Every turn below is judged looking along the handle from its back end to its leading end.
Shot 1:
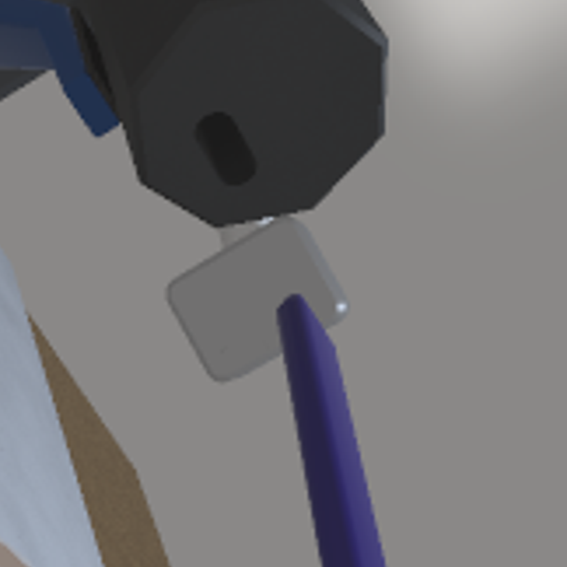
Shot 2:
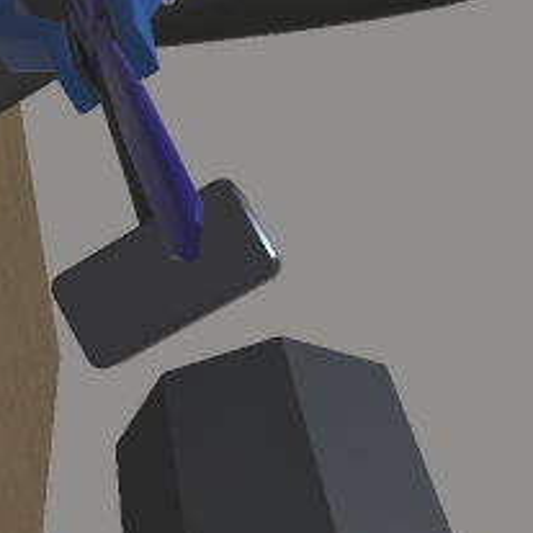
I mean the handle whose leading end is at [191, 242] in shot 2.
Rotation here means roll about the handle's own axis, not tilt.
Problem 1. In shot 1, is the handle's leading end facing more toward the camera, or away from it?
away
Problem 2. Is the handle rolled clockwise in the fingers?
no
